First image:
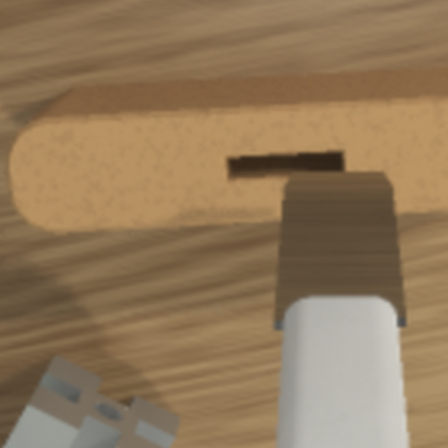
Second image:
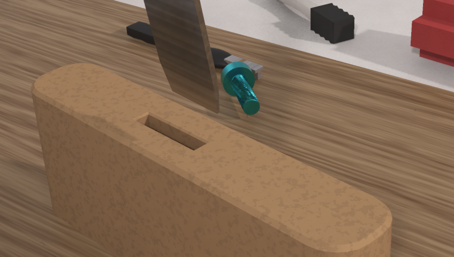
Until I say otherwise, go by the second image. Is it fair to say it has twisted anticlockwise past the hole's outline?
No

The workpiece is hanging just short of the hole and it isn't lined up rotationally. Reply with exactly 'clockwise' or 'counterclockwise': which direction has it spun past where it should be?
clockwise

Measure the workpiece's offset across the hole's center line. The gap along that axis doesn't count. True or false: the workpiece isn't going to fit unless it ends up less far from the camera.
False

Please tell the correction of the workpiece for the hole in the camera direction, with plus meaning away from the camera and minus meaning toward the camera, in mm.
+7 mm

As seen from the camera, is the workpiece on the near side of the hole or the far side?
near

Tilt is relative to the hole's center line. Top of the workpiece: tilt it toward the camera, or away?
Away

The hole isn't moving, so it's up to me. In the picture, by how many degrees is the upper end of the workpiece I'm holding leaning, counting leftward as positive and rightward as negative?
8°

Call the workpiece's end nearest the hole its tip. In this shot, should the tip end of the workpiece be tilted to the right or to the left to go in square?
It should be tilted to the left.

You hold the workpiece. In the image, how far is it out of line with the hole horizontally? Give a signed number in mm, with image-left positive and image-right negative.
-6 mm
